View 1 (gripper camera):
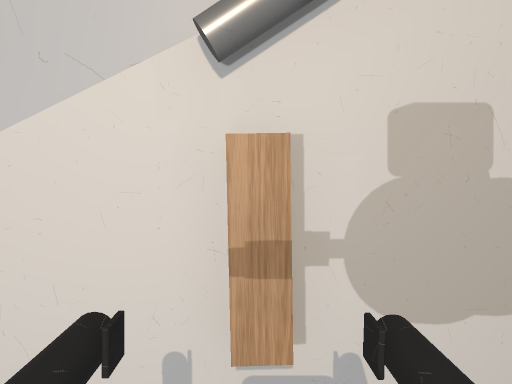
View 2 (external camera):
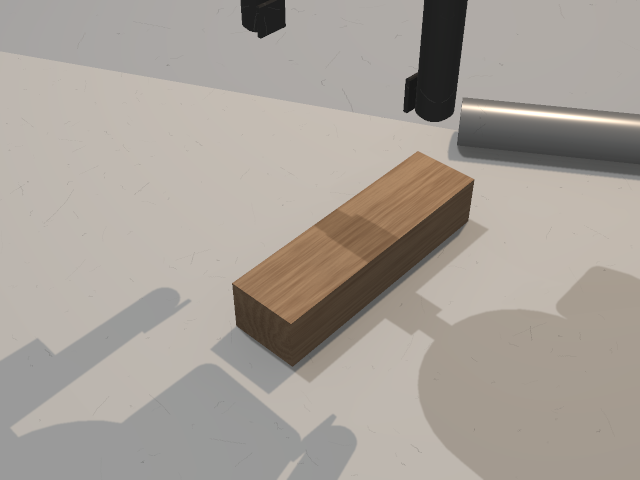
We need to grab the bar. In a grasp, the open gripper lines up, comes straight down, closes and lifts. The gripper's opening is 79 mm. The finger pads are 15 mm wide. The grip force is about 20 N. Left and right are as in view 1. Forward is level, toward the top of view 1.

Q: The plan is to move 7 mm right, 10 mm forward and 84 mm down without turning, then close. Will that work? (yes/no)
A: no

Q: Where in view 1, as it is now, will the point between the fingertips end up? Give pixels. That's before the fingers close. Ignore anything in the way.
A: [258, 249]

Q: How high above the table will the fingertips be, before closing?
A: 31 mm
